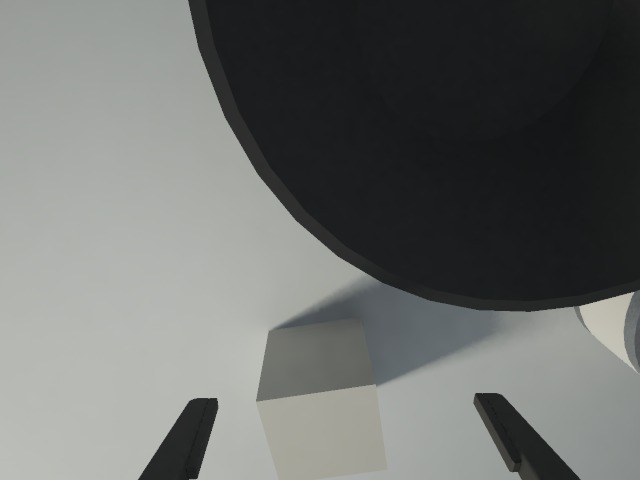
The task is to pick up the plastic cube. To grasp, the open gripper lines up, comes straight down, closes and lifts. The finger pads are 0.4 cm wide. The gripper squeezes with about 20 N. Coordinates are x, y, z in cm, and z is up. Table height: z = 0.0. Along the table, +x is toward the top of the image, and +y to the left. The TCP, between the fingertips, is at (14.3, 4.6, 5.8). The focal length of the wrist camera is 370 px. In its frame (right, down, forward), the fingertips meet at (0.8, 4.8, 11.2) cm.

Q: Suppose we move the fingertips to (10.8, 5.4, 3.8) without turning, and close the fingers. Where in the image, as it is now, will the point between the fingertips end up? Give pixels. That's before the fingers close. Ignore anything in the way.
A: (318, 431)

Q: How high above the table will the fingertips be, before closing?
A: 3.8 cm

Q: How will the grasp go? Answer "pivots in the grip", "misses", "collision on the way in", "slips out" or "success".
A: success

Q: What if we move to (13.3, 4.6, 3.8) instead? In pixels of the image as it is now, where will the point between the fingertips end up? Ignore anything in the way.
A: (340, 378)

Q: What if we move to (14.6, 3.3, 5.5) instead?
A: (388, 384)

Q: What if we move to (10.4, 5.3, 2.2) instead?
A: (319, 407)

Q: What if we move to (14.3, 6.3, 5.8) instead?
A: (289, 400)

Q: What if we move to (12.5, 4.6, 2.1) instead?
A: (337, 365)

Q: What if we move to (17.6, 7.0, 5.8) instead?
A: (262, 307)
